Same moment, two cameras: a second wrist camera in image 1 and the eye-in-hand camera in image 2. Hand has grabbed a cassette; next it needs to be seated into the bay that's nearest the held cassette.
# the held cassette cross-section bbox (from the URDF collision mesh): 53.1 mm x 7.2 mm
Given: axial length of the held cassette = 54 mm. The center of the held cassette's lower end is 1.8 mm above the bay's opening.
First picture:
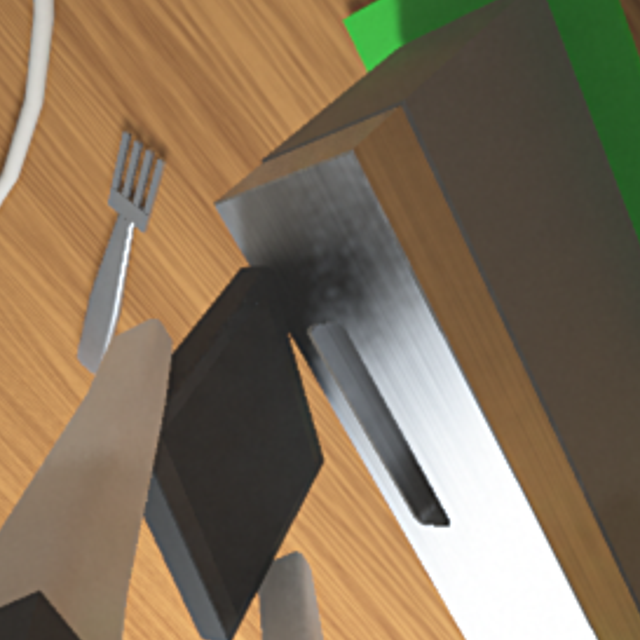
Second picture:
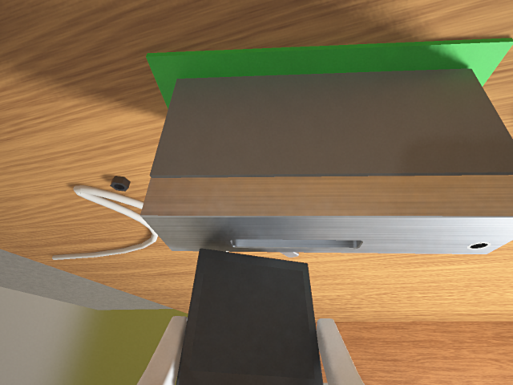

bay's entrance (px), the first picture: x=382, y=431
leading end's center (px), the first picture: x=285, y=371
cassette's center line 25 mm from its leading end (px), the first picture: x=239, y=445
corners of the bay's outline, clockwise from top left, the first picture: x=306, y=328, x=339, y=322, x=452, y=526, x=418, y=524
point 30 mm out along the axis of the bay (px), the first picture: x=307, y=527
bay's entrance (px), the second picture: x=295, y=244
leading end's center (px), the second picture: x=254, y=259
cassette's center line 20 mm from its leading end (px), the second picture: x=253, y=300
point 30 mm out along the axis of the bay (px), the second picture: x=298, y=319
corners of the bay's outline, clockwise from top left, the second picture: x=230, y=239, x=363, y=240, x=357, y=248, x=233, y=247
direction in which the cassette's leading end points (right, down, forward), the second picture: [0.01, -0.72, 0.69]
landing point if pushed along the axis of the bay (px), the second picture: x=254, y=255
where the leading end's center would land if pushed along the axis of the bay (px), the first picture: x=290, y=366
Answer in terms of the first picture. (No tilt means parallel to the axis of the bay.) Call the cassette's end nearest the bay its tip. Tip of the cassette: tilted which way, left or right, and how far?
8° to the left
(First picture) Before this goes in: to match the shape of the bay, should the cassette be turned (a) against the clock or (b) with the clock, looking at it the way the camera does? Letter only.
a
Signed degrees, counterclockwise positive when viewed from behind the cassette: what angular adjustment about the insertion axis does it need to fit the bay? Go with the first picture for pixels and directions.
+17
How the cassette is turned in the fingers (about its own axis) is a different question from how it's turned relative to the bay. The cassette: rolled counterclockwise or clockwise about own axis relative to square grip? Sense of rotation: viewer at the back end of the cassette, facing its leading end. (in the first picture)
clockwise
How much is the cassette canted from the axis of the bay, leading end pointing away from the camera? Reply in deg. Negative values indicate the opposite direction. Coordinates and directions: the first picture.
9
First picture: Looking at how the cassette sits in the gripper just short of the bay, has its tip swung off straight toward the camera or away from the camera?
Its tip has swung 9° away from the camera.
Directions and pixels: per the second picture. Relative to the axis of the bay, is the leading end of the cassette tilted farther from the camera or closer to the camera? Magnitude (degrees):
12 deg farther
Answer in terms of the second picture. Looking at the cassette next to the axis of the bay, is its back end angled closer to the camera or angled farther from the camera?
closer
